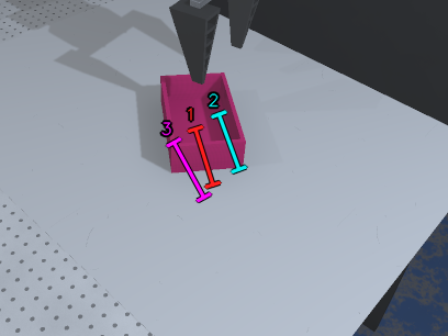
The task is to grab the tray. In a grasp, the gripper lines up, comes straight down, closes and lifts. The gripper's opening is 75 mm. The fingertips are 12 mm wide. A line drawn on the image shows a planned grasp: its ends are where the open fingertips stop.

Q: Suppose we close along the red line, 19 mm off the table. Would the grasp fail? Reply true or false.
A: false
